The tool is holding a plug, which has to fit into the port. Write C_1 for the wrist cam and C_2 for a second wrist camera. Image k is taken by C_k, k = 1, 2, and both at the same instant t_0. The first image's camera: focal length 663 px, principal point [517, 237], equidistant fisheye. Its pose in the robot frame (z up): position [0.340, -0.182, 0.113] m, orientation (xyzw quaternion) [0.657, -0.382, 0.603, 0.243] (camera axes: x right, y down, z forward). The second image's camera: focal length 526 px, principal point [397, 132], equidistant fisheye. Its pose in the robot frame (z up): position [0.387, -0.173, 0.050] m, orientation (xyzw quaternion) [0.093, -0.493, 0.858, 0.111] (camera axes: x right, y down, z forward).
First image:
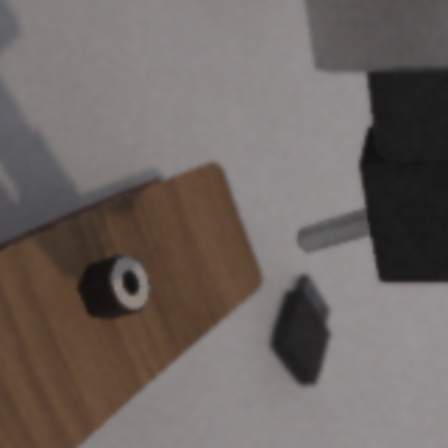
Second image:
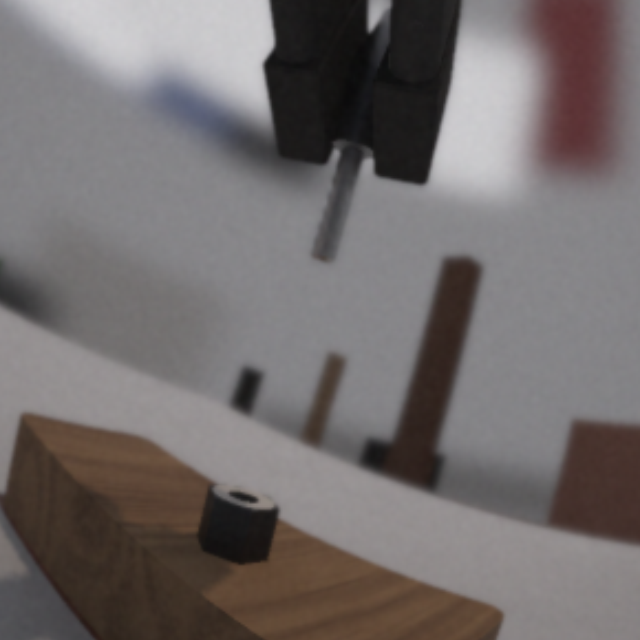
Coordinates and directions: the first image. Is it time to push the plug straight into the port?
No. Tilt the plug's tail end 3 degrees away from the viewer, pivoting on its tip. Move the plug 1.2 mm toward the top of the picture and 2.0 mm away from the viewer. Then slide it straight in.
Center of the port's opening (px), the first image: [130, 282]
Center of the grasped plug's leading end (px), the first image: [301, 241]
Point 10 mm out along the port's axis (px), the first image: [170, 271]
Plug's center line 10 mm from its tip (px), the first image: [360, 223]
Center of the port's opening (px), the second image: [243, 497]
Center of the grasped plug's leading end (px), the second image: [321, 261]
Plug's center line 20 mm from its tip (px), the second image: [357, 138]
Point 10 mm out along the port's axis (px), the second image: [259, 435]
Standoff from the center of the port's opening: 37.2 mm
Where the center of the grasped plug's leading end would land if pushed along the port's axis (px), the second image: [258, 502]
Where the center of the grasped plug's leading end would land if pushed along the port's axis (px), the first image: [125, 291]
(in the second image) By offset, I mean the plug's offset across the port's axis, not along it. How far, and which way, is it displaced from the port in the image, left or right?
2.2 mm right
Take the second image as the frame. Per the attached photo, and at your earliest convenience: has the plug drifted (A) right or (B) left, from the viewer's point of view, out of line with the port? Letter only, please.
A
